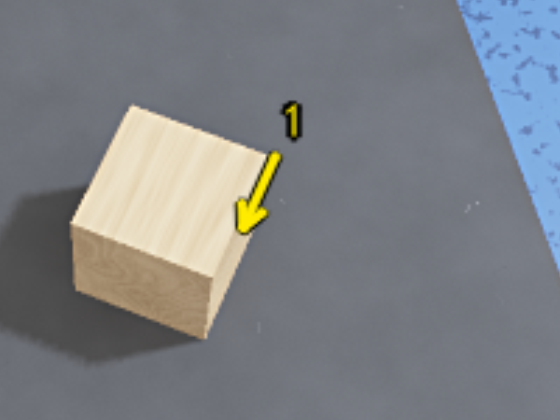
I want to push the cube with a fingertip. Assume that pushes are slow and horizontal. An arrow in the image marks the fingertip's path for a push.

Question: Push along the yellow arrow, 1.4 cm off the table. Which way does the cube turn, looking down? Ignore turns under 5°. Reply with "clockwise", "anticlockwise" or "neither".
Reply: clockwise
